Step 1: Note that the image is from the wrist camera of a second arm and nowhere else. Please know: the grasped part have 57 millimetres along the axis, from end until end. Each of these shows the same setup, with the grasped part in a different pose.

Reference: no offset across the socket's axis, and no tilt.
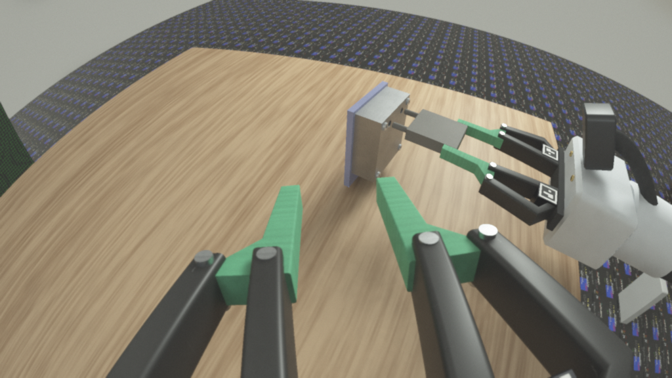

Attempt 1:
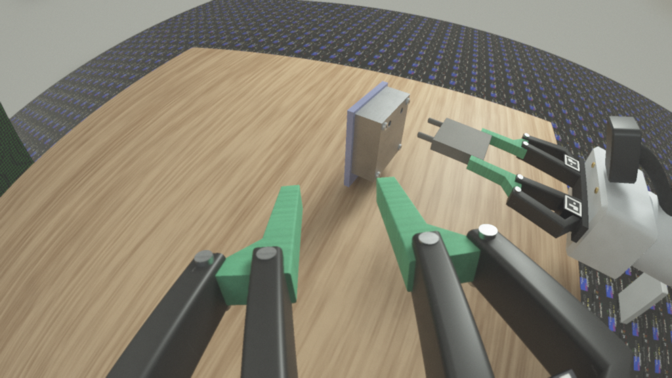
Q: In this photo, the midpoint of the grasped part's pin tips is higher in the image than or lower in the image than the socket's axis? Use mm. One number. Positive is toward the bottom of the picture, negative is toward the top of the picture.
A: 0

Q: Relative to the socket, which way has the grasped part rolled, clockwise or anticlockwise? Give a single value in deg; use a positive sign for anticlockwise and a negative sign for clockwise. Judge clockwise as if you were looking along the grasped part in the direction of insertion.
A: 0.0

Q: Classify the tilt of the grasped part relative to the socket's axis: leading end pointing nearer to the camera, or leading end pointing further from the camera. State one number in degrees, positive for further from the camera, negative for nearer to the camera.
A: +0.2

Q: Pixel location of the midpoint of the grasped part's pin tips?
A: (423, 126)

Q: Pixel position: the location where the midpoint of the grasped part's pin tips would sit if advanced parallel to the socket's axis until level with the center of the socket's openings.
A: (396, 116)

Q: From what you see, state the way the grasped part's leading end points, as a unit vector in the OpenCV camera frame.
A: [-0.84, -0.39, 0.36]

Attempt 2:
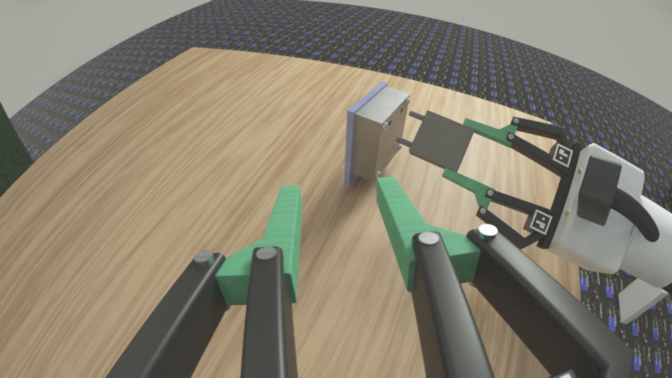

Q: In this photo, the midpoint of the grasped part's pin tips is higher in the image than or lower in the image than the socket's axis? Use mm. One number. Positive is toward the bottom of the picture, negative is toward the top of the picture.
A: +5

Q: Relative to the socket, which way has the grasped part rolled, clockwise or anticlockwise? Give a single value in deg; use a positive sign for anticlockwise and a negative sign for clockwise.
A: +36.2

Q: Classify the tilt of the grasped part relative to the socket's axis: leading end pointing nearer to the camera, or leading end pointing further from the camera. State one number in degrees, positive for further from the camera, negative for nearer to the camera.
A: -1.0

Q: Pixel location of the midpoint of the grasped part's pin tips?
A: (403, 125)

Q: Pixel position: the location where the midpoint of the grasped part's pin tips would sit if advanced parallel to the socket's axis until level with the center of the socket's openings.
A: (393, 121)

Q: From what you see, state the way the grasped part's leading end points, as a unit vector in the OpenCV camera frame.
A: [-0.84, -0.42, 0.34]

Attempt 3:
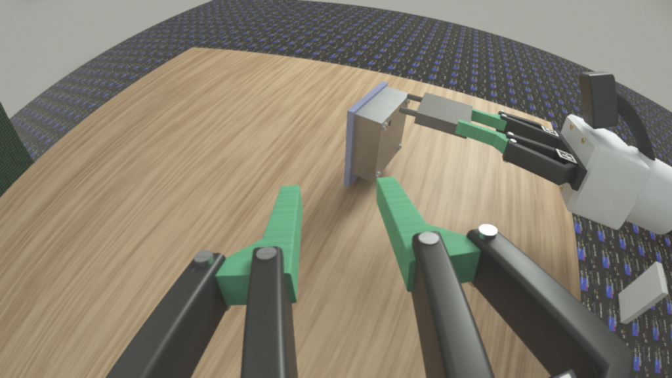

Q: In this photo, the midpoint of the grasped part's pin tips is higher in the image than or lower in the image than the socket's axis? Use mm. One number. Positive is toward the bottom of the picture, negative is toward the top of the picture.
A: -14

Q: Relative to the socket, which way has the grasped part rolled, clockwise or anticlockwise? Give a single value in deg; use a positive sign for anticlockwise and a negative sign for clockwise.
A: -1.0

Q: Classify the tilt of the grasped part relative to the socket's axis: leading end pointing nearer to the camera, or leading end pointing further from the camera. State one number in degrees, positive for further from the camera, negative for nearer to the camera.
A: -7.7

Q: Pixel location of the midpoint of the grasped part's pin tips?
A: (403, 102)

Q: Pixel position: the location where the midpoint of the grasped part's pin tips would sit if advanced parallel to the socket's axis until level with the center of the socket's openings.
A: (398, 100)

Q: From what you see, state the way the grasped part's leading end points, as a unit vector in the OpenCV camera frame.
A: [-0.92, -0.30, 0.26]

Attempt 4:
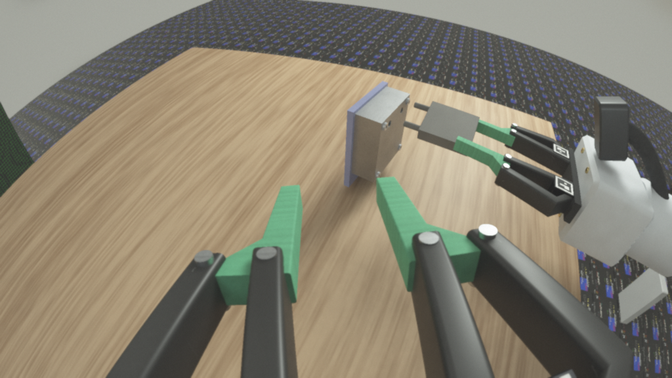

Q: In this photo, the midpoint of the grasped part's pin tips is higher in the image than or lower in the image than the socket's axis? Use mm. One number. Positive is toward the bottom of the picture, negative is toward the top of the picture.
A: -6

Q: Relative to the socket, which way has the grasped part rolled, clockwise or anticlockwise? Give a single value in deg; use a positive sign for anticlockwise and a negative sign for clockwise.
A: +11.0

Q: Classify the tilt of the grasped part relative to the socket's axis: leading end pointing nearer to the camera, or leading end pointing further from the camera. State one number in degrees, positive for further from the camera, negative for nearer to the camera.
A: -3.0

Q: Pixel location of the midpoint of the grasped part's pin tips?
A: (409, 113)

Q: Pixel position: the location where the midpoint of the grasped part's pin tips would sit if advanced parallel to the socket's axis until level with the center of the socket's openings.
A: (397, 109)

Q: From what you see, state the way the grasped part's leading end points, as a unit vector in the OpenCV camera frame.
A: [-0.88, -0.36, 0.32]

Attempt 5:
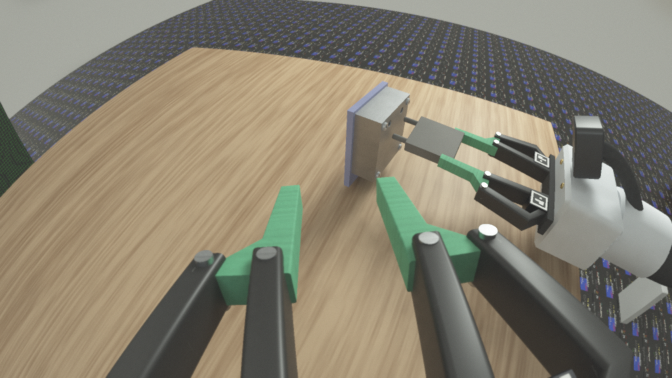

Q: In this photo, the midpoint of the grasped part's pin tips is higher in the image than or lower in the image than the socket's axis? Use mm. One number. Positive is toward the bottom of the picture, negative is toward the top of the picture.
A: +8

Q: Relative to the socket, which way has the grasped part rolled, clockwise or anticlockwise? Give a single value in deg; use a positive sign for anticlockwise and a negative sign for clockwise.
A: +8.6

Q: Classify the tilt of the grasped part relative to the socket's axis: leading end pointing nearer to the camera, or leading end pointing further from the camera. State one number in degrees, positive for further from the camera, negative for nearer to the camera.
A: -1.4

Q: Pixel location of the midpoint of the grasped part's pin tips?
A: (398, 127)

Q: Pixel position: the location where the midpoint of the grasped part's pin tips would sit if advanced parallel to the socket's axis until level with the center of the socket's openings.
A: (396, 126)

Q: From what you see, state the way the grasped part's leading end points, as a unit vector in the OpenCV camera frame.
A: [-0.85, -0.39, 0.34]

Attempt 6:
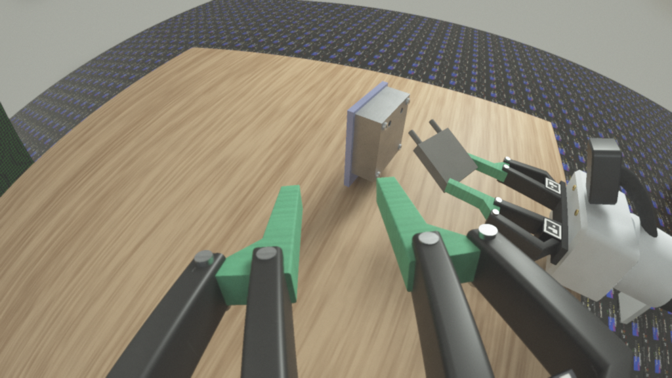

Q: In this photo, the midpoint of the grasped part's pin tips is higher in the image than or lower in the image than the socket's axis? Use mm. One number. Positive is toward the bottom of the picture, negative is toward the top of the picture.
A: 0

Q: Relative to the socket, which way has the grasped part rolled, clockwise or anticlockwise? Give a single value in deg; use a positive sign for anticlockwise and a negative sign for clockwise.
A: +7.7

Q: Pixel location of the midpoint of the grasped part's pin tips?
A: (420, 125)

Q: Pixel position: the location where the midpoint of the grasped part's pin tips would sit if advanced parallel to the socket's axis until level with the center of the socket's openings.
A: (396, 116)

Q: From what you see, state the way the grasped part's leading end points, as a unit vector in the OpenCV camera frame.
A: [-0.55, -0.81, 0.21]

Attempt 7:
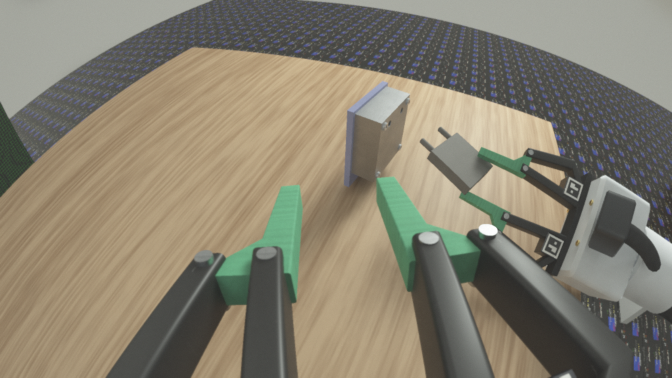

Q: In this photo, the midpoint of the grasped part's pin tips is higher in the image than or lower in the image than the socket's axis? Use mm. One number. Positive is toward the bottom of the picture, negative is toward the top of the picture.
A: +4

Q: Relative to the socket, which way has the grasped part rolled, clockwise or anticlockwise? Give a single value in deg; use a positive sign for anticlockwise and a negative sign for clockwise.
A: +4.0

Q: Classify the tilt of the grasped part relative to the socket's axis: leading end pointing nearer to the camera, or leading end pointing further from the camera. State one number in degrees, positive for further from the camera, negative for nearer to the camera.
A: +6.6

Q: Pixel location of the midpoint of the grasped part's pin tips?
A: (430, 134)

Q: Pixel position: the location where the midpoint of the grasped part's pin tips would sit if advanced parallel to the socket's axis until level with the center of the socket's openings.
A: (395, 120)

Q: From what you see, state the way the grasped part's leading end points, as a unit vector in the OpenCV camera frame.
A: [-0.63, -0.69, 0.34]
